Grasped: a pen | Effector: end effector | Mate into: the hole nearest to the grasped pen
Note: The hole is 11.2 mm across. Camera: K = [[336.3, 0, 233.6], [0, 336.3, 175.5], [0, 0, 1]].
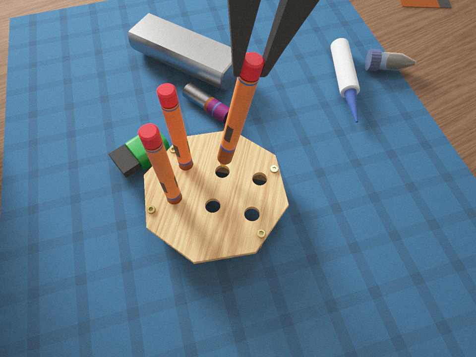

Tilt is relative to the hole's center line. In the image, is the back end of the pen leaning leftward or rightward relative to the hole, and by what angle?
Rightward, 11°
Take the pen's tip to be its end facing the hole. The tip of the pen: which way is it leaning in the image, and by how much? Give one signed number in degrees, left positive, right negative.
11°
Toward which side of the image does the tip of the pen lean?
Left
